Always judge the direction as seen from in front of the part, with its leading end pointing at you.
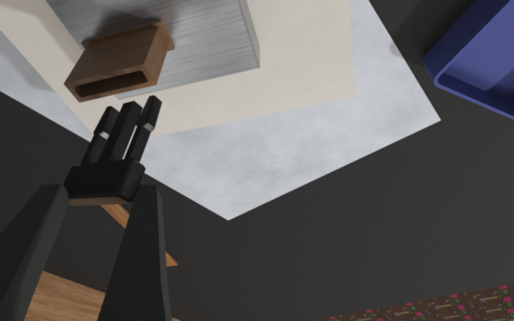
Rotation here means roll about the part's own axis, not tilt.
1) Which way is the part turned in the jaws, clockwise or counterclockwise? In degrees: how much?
clockwise, 29.0°

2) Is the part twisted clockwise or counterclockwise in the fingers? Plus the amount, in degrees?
clockwise, 29.0°
